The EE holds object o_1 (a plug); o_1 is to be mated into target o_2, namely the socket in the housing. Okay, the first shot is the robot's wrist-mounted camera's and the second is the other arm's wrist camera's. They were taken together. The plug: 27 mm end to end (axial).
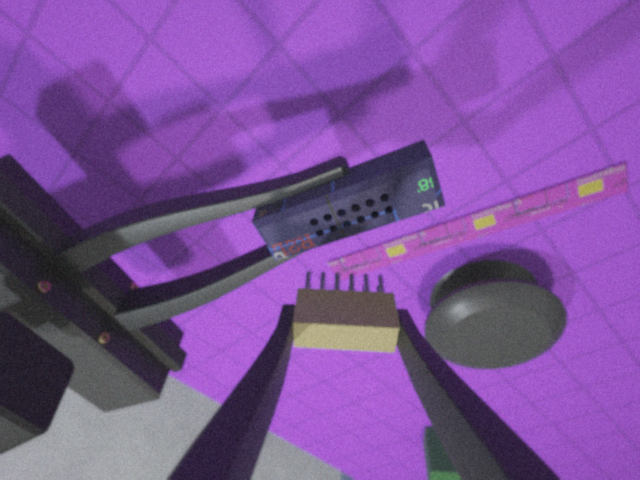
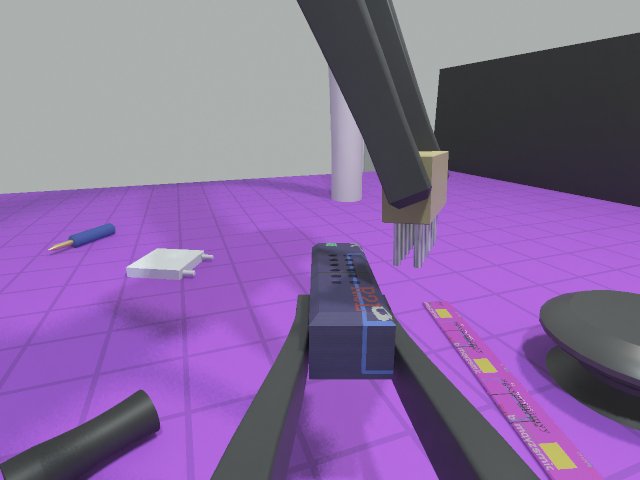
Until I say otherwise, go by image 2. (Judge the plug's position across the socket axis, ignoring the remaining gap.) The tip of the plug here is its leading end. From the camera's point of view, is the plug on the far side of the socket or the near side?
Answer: The near side
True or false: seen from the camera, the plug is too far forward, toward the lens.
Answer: True
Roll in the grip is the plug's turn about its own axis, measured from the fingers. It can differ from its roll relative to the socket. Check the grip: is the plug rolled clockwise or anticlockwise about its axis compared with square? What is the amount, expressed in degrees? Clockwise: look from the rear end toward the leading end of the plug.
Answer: 0.0°
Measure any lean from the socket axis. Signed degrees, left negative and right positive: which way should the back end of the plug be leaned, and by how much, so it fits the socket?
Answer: +2.4°
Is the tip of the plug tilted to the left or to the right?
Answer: The tip is tilted to the right.
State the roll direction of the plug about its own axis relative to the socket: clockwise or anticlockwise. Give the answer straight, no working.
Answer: clockwise
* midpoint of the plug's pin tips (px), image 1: [344, 280]
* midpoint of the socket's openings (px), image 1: [351, 216]
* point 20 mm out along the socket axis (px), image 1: [353, 253]
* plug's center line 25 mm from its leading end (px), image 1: [345, 333]
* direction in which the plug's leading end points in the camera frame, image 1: [0.05, -0.57, 0.82]
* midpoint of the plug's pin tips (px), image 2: [416, 251]
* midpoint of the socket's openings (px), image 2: [342, 266]
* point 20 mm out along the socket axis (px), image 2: [343, 203]
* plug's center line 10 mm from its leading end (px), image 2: [417, 216]
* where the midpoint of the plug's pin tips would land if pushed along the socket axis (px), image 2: [414, 278]
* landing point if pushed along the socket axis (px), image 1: [343, 265]
